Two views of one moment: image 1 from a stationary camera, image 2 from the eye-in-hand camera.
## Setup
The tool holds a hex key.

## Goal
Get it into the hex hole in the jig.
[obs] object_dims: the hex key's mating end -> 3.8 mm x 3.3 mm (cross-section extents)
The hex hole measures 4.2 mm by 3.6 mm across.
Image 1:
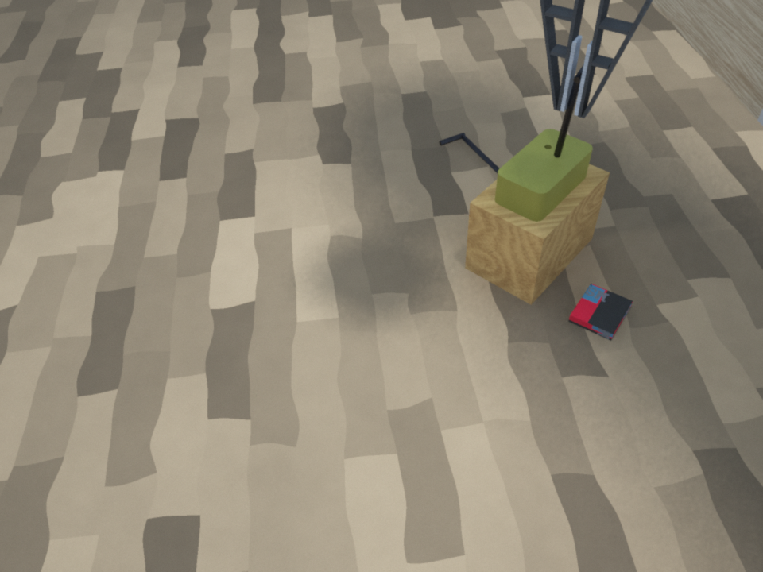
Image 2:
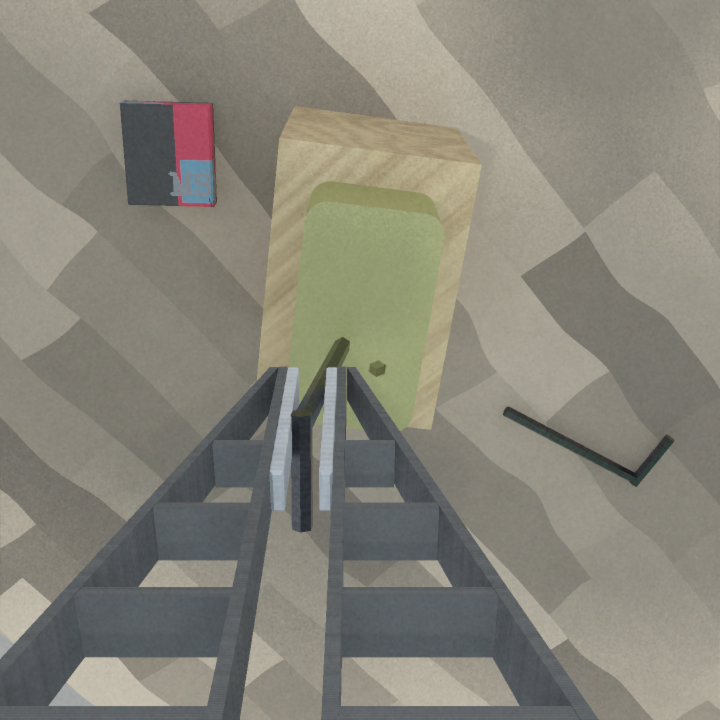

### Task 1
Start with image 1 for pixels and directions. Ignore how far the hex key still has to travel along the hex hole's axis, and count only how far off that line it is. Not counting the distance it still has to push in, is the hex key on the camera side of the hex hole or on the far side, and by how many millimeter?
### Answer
On the camera side, 8.8 mm.
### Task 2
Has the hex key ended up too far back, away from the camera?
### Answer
No
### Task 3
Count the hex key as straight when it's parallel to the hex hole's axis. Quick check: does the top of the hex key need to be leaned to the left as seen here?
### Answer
Yes.
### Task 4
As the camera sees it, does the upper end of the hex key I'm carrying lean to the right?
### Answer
Yes
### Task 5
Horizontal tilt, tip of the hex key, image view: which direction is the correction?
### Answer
Right
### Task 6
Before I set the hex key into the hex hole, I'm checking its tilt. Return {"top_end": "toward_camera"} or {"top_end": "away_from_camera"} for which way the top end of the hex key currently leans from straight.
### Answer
{"top_end": "toward_camera"}
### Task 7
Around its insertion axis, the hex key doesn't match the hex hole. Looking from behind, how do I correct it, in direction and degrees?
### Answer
Clockwise by 7°
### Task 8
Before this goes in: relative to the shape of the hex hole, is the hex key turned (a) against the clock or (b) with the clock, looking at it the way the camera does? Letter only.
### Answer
a
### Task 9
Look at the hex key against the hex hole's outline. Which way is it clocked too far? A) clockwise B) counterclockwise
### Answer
B
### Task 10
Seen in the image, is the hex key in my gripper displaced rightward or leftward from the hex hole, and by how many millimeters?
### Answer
Rightward, 5.5 mm
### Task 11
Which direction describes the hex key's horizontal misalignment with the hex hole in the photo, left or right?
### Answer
Right
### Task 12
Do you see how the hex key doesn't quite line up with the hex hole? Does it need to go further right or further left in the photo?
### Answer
It needs to go further left.
